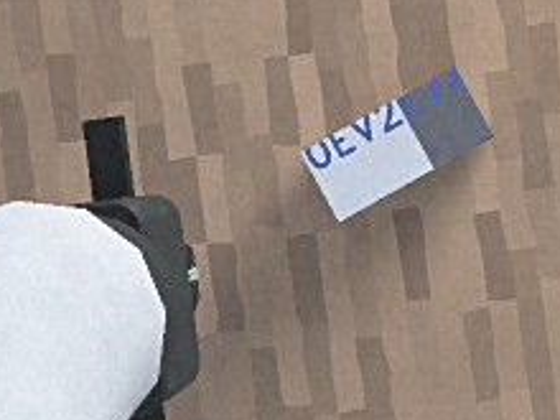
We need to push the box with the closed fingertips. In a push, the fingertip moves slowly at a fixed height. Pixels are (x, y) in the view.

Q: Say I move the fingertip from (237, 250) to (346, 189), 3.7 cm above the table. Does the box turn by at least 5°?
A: No.
